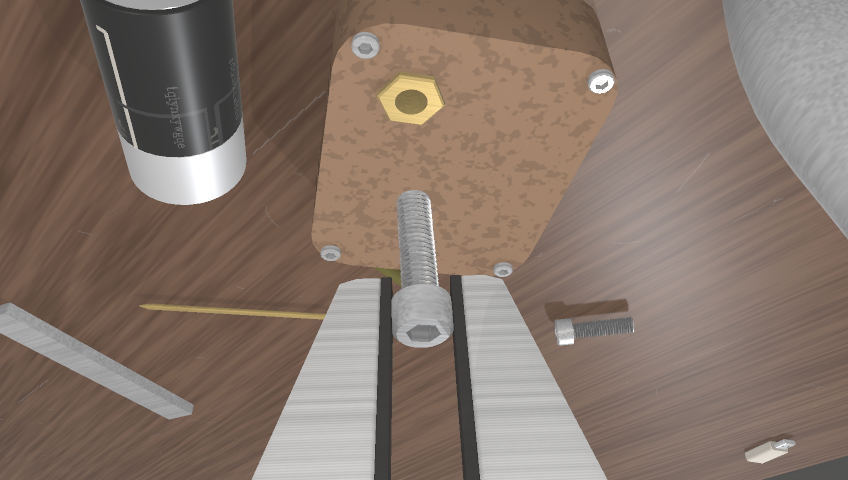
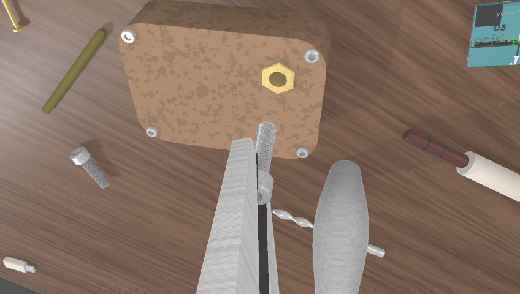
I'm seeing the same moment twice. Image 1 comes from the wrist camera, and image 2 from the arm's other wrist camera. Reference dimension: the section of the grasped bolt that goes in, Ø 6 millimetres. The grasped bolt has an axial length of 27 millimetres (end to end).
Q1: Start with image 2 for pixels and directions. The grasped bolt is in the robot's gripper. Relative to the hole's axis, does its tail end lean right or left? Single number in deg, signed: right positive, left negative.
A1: +4

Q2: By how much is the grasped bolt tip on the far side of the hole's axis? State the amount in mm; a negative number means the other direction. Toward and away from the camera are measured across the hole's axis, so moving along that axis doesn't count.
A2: -1

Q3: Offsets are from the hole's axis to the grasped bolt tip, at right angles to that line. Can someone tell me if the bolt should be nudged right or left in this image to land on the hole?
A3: It should be nudged left.

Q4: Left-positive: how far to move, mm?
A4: 1 mm

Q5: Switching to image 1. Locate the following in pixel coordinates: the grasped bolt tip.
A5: (413, 200)

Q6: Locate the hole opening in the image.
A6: (411, 102)

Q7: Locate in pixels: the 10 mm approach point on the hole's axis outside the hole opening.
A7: (412, 137)

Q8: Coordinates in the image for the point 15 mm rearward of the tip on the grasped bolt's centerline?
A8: (418, 268)

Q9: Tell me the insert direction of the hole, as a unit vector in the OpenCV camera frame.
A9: [-0.03, -0.80, 0.61]

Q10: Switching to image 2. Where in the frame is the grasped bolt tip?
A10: (267, 127)

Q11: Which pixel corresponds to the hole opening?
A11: (277, 79)

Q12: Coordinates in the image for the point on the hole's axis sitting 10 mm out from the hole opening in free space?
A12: (272, 96)

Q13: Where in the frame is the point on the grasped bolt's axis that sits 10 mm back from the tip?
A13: (262, 150)

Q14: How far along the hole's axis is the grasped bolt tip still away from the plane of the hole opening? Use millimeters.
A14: 27 mm

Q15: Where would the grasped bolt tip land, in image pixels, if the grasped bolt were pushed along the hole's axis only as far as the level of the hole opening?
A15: (281, 79)

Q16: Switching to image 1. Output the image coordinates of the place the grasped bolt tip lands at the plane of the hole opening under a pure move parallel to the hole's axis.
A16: (411, 97)

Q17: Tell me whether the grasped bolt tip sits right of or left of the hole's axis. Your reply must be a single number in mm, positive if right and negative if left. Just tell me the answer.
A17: 0
